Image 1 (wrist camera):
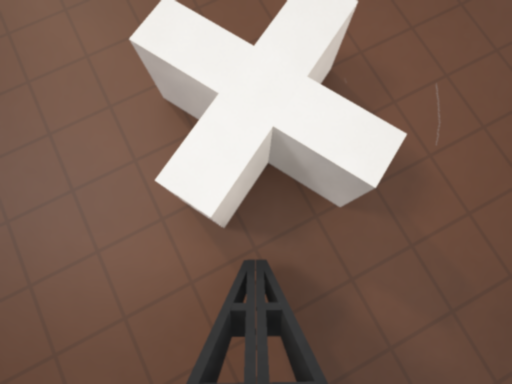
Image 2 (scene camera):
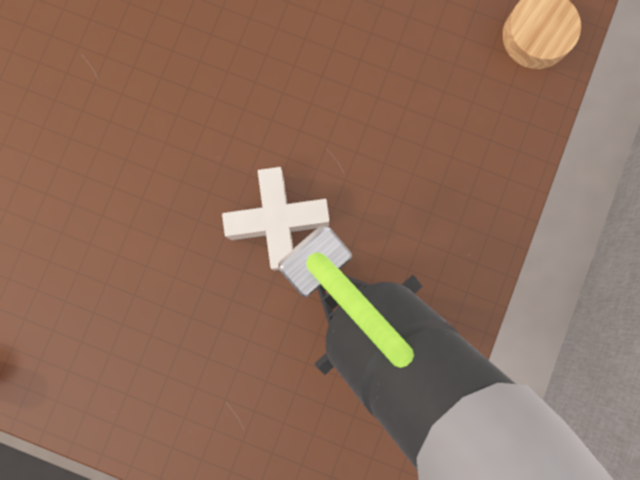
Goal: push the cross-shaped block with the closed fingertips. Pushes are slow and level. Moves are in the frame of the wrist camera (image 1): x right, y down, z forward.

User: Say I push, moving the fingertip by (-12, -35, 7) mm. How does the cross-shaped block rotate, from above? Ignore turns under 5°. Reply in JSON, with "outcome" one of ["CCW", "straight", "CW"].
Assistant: {"outcome": "CW"}

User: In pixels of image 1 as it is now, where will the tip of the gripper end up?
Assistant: (221, 163)

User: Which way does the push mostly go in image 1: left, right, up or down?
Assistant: up
